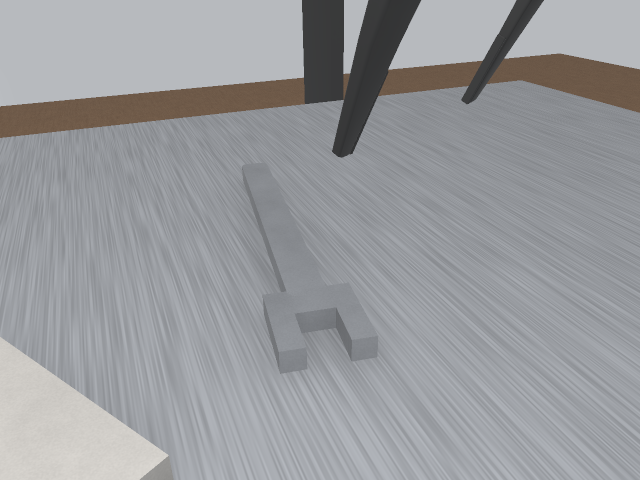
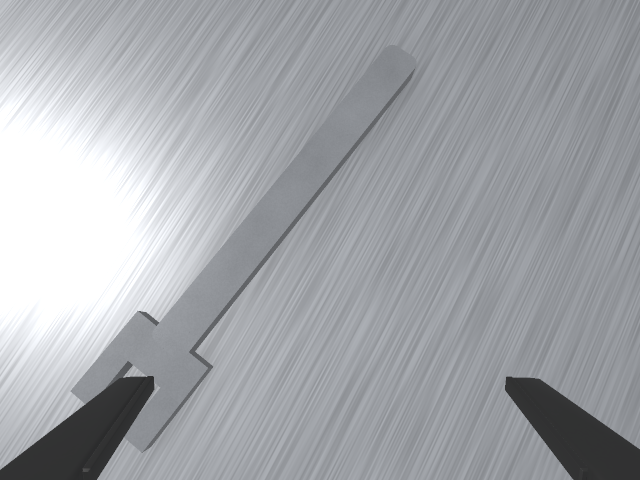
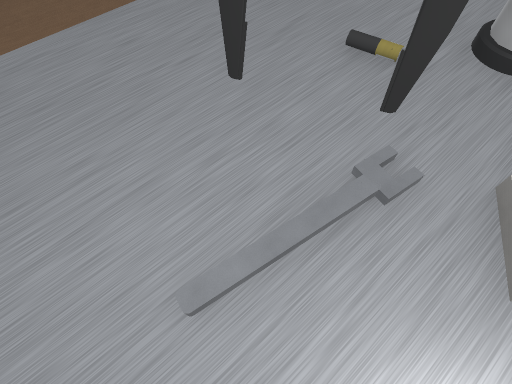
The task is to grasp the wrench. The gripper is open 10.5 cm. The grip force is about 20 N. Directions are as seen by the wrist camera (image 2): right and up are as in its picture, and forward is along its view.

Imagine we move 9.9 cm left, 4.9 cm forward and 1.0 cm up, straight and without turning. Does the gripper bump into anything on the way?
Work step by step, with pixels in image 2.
Path of the gripper's tip: [330, 382] to [84, 320]
Height above the table: 7.6 cm to 2.9 cm
Nothing is in the way.
Answer: No
